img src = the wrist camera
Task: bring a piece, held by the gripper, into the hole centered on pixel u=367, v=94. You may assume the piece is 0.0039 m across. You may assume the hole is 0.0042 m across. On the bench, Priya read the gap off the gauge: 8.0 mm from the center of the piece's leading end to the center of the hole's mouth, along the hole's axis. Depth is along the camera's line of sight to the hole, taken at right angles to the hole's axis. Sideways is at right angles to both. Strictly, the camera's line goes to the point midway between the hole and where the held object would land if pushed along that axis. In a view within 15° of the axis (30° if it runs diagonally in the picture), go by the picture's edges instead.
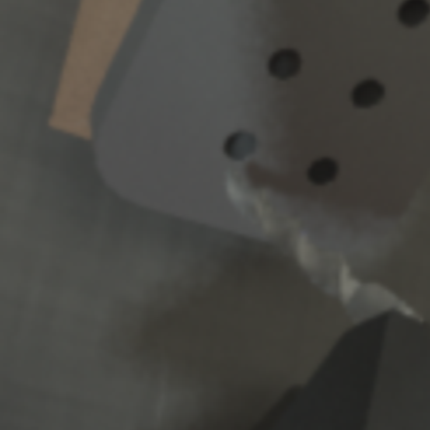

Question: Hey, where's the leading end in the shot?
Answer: [232, 182]
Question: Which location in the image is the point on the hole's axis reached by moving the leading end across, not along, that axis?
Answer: [390, 126]
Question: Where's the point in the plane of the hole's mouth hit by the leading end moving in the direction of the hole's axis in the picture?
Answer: [217, 146]
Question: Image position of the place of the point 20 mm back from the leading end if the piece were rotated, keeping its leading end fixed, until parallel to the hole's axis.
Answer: [279, 290]
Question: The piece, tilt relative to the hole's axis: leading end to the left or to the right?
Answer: Left
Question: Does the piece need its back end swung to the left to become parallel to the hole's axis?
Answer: Yes
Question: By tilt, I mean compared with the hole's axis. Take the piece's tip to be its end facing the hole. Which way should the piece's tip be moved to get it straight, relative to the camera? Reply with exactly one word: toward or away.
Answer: toward
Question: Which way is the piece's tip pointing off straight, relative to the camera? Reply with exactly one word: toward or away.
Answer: away
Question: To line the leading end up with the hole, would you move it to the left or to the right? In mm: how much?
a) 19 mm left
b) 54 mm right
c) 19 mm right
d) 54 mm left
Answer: c
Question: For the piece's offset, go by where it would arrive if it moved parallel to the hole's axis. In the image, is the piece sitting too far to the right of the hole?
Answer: No
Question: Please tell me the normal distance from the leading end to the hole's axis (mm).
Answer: 20
